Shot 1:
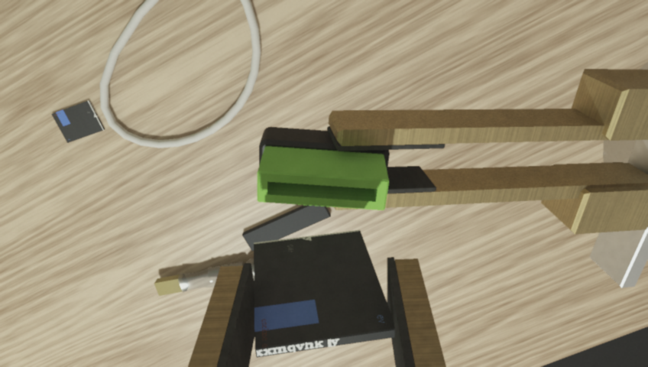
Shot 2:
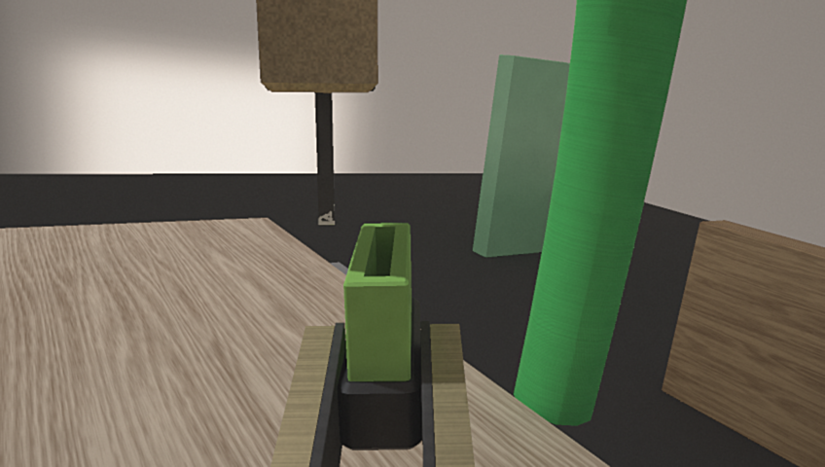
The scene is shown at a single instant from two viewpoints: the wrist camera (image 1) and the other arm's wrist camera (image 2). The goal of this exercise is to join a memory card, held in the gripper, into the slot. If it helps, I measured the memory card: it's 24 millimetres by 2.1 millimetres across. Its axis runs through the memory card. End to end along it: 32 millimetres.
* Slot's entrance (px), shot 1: (322, 191)
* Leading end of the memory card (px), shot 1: (307, 239)
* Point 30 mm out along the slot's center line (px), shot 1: (317, 275)
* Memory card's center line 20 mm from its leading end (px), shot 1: (318, 297)
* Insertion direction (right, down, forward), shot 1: [0.02, -0.48, 0.88]
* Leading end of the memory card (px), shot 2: (327, 193)
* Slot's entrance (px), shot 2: (381, 248)
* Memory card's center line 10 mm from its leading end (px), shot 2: (325, 128)
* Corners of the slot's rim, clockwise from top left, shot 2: (375, 226), (395, 226), (389, 276), (363, 276)
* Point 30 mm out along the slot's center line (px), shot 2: (375, 39)
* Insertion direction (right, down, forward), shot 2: [0.02, 0.96, 0.27]
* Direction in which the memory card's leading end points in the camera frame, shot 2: [-0.03, 0.91, 0.41]
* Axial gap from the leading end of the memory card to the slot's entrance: 8 mm
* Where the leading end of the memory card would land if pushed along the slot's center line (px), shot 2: (329, 244)
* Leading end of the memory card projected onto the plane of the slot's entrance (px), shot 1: (309, 220)
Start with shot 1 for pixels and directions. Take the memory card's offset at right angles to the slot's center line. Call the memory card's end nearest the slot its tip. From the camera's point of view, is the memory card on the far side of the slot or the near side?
The far side
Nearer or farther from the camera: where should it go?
nearer
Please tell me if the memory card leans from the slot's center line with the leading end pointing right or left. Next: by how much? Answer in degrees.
9° left
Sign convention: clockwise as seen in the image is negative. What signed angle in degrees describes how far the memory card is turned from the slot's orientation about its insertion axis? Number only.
7
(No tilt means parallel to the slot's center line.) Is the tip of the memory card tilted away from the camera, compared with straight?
Yes
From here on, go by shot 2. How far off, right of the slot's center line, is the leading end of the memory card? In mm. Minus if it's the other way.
-8
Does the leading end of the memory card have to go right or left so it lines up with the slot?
Right
